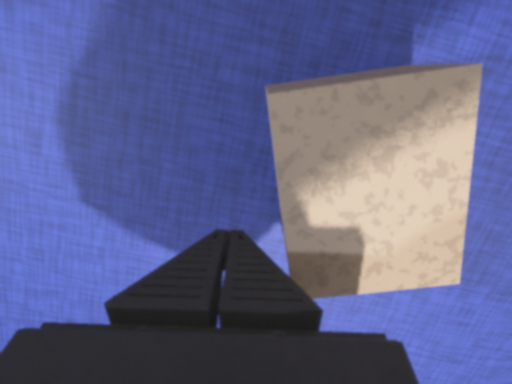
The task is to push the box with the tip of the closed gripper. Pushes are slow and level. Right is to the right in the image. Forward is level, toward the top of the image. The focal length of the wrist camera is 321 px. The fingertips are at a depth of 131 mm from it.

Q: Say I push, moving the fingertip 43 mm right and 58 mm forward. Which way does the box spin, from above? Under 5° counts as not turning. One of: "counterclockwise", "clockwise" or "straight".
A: clockwise
